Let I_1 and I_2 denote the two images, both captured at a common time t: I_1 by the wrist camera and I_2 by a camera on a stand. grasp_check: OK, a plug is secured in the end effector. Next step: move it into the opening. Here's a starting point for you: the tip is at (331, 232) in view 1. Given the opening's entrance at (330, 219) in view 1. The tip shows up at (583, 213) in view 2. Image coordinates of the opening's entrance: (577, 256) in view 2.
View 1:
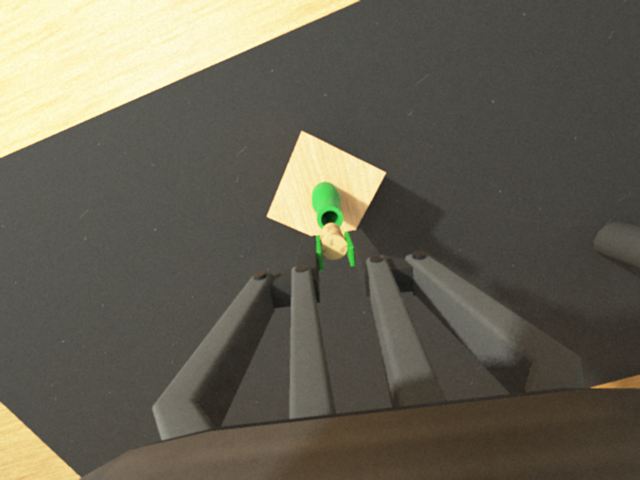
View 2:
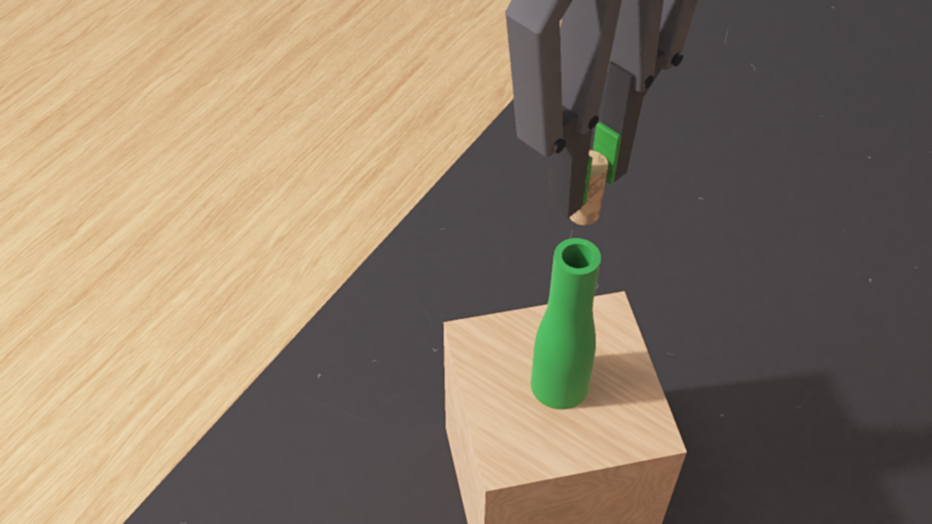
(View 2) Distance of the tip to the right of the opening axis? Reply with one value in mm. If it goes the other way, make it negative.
0.2

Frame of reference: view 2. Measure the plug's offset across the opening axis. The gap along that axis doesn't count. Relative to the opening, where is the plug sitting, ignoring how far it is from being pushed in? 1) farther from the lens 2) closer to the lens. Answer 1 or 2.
2

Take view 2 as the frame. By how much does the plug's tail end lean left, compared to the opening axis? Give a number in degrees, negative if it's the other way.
1

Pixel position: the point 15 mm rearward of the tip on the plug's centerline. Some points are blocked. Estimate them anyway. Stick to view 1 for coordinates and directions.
(332, 240)

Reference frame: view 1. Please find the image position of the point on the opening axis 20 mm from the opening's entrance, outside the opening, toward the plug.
(331, 228)

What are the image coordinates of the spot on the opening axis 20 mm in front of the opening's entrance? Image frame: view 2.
(582, 221)

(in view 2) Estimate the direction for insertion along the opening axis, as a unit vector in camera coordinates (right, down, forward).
[0.00, 0.63, 0.78]

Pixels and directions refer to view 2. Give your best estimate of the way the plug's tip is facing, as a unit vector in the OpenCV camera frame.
[0.02, 0.63, 0.77]

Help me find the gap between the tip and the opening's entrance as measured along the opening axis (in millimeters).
25.1

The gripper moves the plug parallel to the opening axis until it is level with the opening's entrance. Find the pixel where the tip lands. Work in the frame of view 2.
(577, 257)

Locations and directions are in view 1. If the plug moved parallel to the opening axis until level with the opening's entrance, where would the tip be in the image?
(329, 220)
